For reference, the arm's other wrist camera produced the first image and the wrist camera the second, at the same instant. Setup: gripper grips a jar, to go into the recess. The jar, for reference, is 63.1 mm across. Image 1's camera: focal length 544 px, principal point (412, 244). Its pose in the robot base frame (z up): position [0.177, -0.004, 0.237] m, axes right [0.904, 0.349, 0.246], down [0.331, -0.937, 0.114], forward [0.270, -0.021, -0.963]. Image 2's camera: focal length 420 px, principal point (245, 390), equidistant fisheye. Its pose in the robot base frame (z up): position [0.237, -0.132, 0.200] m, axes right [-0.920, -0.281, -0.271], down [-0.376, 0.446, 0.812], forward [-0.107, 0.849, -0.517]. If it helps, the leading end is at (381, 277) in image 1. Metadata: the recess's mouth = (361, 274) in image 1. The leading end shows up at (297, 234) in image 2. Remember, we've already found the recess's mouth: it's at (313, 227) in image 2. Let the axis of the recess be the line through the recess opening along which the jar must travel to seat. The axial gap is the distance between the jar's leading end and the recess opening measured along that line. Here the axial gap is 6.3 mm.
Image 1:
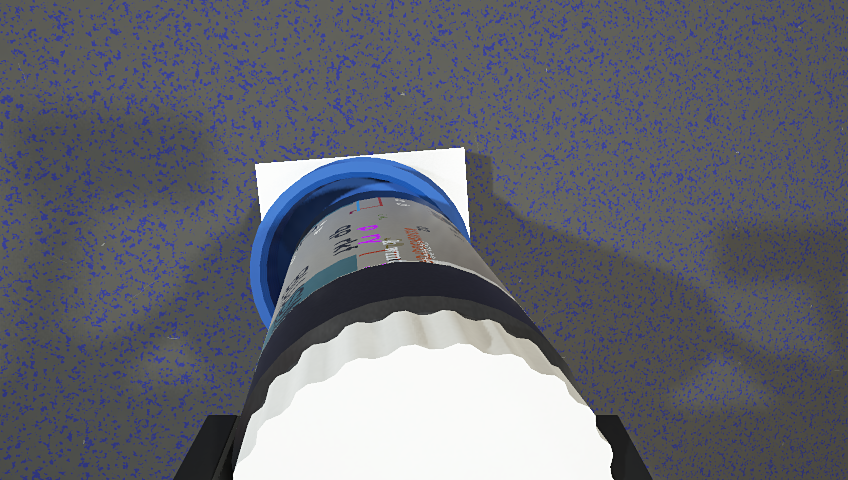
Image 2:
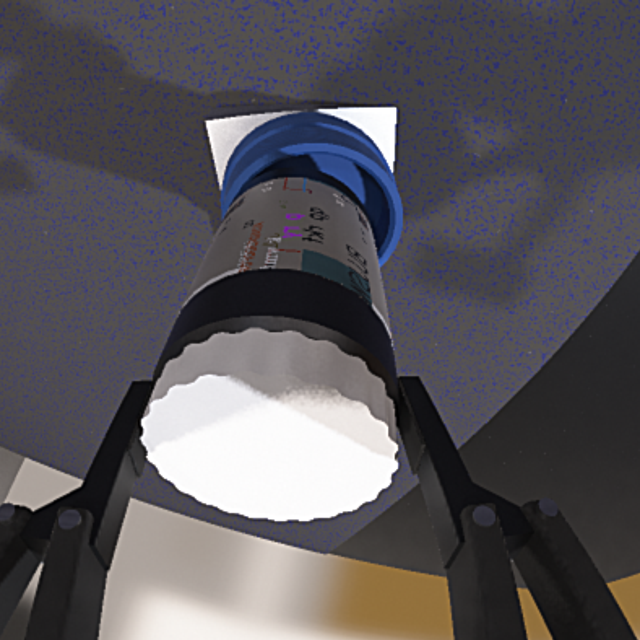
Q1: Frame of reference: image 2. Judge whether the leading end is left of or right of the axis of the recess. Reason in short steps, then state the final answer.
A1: Leading end at (297, 234), recess at (313, 227)
Gap along the axis ≈ 6.3 mm
Pushed straight in, it lands at (296, 227)
Its miss has a component of 16.8 px left
Scale that way ≈ 2.26 px/mm
Offset = 16.8 / 2.26 = 7.4 mm
So: left
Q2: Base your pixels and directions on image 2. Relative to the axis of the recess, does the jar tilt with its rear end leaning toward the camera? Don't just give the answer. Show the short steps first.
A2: Leading end at (297, 234)
50 mm back along its center line: (289, 301)
If it were straight, that would be at (305, 316)
The difference has a component of 15.8 px toward the camera
At about 2.1 px/mm, that's 15.8 / 2.1 = 7.5 mm
Its rear end leans asin(7.5 / 50) = 9° that way, so its leading end points away from the camera
So: yes
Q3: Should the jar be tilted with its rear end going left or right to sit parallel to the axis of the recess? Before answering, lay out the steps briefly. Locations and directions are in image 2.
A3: Leading end at (297, 234)
50 mm back along its center line: (289, 301)
If it were straight, that would be at (305, 316)
The difference has a component of 13.5 px left
At about 2.94 px/mm, that's 13.5 / 2.94 = 4.6 mm
Its rear end leans asin(4.6 / 50) = 5° that way, so its leading end points right
So: right
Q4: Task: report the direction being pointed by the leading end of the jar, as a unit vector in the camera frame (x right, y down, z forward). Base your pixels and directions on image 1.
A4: [-0.12, -0.27, 0.96]
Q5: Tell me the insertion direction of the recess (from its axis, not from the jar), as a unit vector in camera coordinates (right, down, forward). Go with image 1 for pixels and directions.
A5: [-0.01, -0.14, 0.99]
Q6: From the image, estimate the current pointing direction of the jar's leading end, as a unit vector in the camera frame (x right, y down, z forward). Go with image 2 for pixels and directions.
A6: [0.15, -0.73, 0.66]
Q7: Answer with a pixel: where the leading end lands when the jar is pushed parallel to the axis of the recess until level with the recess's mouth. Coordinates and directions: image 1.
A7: (382, 274)
